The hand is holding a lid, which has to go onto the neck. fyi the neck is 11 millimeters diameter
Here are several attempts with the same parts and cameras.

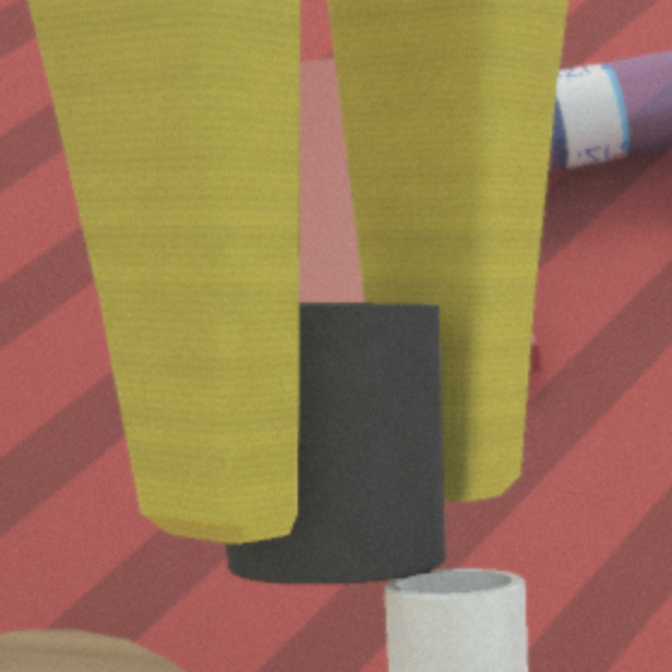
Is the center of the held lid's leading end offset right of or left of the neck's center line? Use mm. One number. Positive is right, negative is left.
-9
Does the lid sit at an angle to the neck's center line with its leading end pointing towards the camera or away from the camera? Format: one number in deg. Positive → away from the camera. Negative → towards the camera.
-1
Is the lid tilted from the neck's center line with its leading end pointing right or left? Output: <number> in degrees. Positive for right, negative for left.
-1

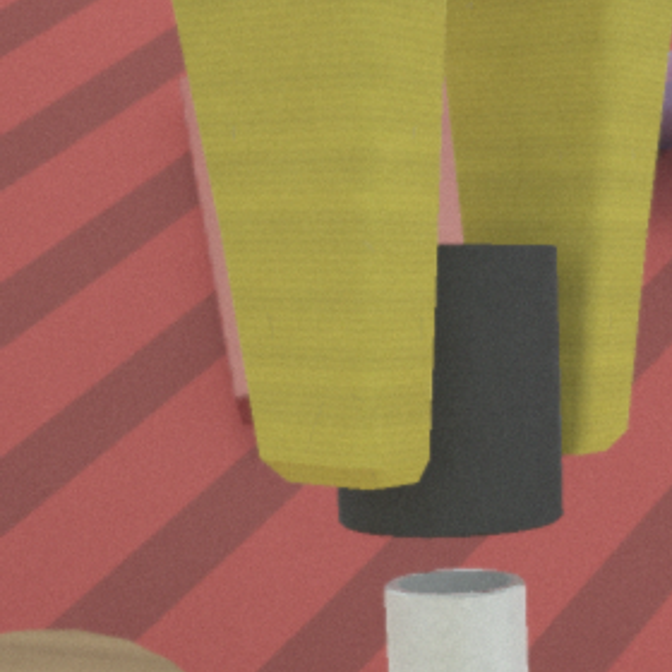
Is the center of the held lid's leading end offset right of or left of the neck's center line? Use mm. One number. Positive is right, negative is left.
0
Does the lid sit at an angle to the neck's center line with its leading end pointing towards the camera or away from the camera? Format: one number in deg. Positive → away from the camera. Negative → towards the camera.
0
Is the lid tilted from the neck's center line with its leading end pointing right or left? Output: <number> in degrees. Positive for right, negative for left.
0

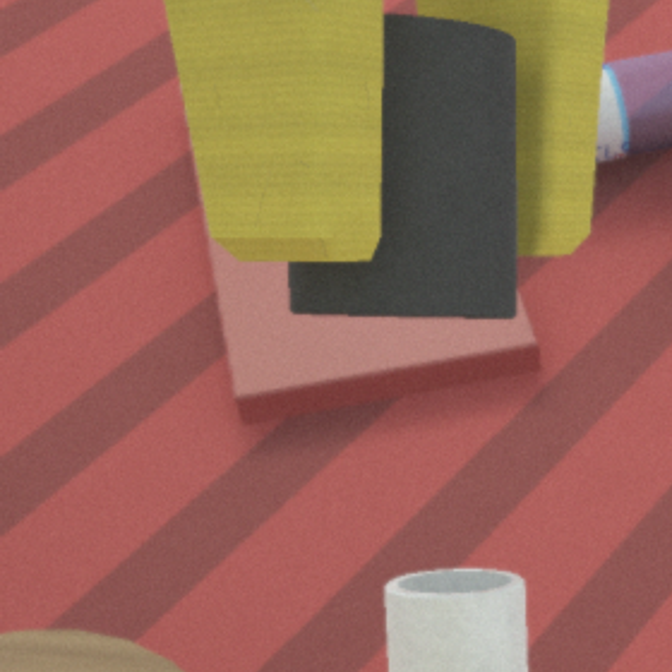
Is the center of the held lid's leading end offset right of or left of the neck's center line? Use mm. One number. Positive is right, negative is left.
-3
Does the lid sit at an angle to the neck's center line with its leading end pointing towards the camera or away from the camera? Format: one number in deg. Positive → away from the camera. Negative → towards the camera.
-1
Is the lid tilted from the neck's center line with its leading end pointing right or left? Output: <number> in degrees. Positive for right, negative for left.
-1

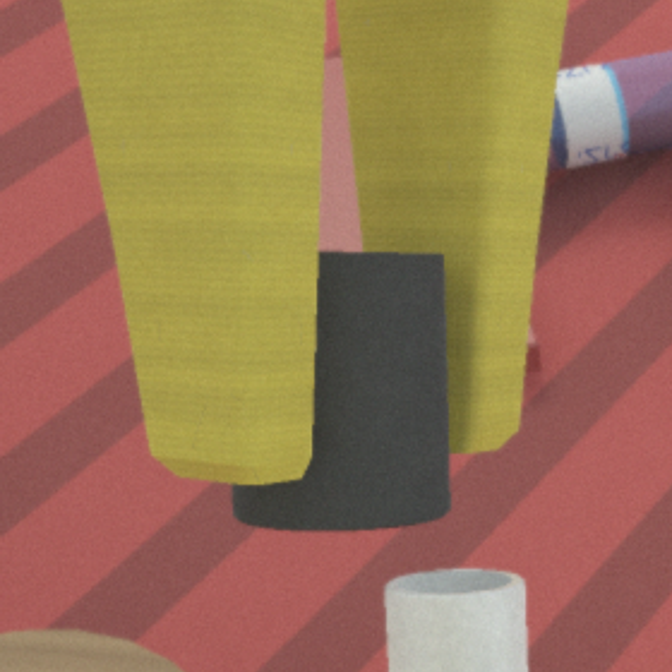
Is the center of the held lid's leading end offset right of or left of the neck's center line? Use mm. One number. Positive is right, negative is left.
-9
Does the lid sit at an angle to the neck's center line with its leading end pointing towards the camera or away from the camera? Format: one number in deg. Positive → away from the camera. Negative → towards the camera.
0
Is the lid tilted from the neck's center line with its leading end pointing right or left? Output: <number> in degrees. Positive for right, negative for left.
-1

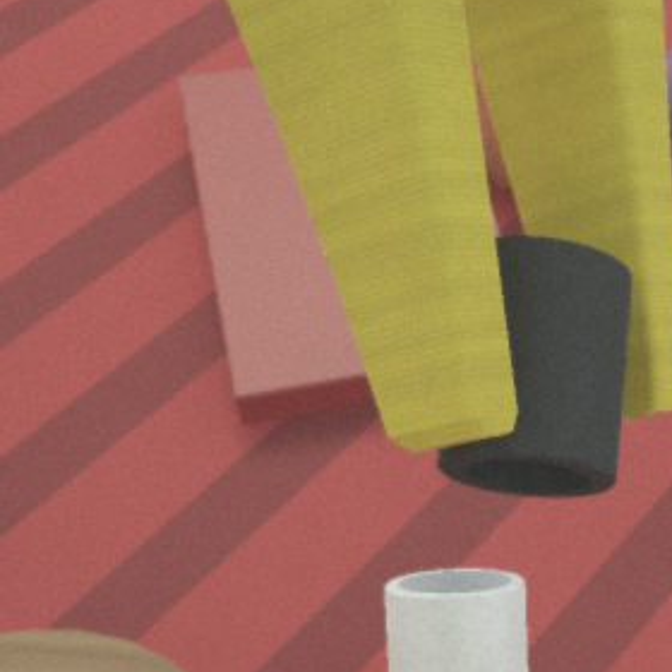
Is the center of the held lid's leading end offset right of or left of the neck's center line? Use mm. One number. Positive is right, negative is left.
+7
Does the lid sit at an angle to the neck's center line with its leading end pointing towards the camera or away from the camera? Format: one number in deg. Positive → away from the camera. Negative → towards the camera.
-22
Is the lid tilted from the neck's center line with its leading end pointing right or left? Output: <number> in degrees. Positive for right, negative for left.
-7

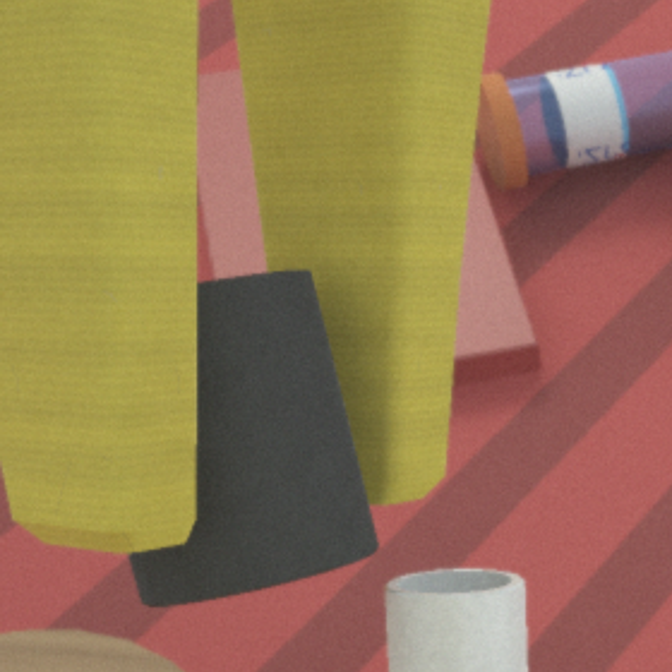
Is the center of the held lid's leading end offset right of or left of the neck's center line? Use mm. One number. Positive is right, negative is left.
-14
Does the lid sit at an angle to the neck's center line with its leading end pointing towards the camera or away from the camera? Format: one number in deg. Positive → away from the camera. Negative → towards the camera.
-4
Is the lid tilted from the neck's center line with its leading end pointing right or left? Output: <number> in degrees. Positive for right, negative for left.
+11

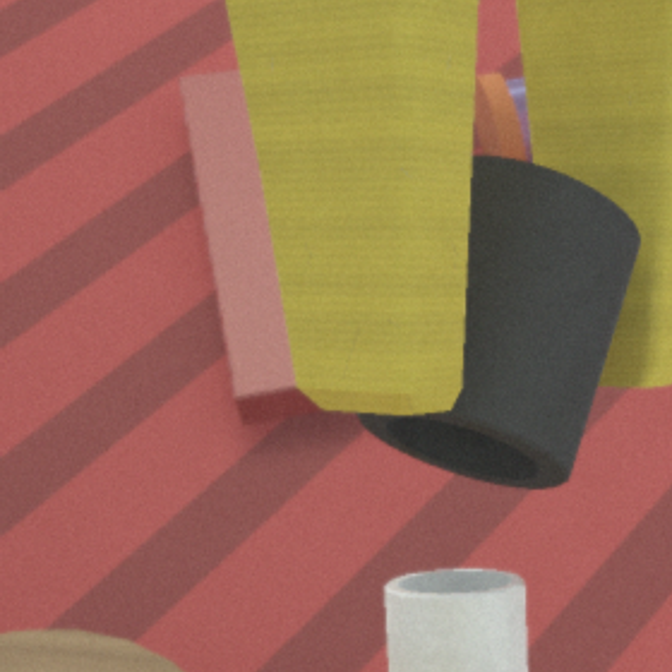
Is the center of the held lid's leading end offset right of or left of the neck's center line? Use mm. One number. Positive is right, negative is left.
+1
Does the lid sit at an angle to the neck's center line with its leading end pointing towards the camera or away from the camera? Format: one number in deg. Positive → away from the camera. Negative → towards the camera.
-23
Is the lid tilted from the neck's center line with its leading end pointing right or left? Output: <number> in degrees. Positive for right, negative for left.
-19
